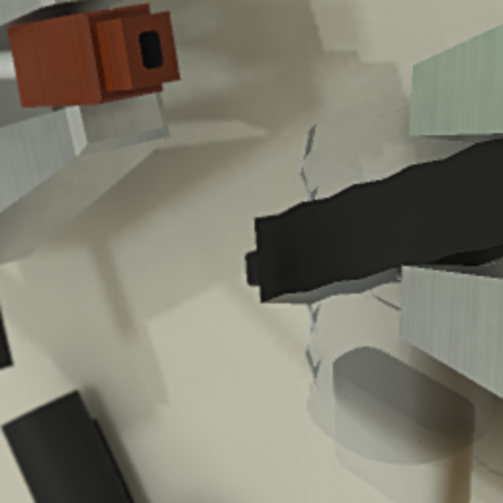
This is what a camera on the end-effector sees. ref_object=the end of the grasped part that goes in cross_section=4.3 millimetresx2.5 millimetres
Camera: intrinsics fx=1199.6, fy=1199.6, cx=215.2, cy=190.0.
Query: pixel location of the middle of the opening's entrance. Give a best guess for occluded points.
(151, 49)
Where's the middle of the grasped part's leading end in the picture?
(253, 269)
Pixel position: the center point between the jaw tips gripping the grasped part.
(454, 203)
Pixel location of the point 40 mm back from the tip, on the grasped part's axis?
(499, 201)
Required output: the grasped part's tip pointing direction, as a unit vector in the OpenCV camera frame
[-0.56, 0.22, 0.80]
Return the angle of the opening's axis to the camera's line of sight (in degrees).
30 deg
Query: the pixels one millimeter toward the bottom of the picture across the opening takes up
7.9
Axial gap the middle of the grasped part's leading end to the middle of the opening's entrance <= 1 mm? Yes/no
no
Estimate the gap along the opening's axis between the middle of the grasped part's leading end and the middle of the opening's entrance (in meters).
0.012 m
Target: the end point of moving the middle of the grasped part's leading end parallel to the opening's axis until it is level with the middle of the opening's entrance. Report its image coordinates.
(200, 260)
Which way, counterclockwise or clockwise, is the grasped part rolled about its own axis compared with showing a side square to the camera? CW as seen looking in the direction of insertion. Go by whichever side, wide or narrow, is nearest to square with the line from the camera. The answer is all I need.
clockwise
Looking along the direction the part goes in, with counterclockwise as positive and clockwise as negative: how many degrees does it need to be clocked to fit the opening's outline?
16°
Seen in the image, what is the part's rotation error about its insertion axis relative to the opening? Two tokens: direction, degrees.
clockwise 16
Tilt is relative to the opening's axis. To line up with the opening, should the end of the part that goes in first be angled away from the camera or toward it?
away
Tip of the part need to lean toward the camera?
No
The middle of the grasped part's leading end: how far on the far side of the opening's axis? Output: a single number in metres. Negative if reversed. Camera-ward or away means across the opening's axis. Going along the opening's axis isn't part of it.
0.008
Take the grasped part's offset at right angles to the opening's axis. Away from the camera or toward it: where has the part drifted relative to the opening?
Away from it
